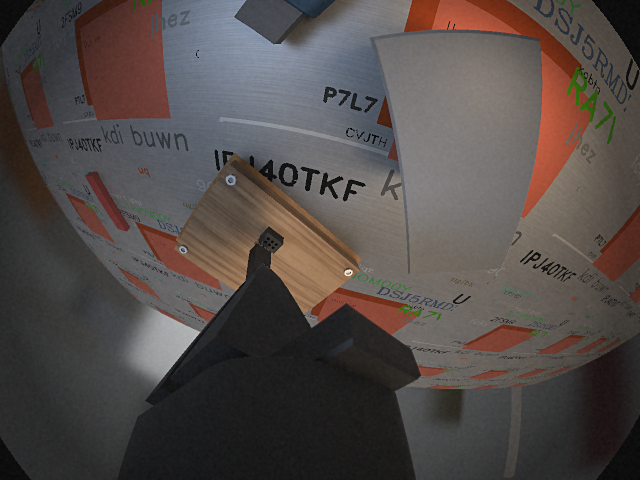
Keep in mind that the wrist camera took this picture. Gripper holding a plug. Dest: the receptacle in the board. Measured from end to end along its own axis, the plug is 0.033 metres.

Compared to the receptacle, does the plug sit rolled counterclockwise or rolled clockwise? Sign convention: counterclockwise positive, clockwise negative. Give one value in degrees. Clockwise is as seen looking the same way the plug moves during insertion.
0
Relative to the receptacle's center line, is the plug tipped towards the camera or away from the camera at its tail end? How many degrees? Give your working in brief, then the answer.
If it were straight, the plug would be seen about 32° from end-on
It's seen about 41° from end-on
Its tail end leans 41 - 32 = 9° away from the camera, so its tip points towards the camera
=> Away, 9°
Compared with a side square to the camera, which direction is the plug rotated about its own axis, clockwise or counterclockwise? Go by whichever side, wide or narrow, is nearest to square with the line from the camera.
Clockwise
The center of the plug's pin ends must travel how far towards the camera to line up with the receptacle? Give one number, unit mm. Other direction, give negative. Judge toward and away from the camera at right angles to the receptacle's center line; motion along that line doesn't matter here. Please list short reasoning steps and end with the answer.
Tip at (261, 243), receptacle at (270, 243)
Gap along the axis ≈ 1.8 mm
Pushed straight in, it lands at (261, 241)
Its miss has a component of 0.4 px towards the camera
Scale that way ≈ 1.68 px/mm
Offset = 0.4 / 1.68 = 0.2 mm
=> -0.2
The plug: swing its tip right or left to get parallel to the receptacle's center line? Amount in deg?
Right, 4°
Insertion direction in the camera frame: [-0.08, -0.51, 0.86]
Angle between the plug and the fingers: 14°
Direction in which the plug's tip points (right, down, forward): [-0.10, -0.65, 0.75]
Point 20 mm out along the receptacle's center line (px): (267, 266)
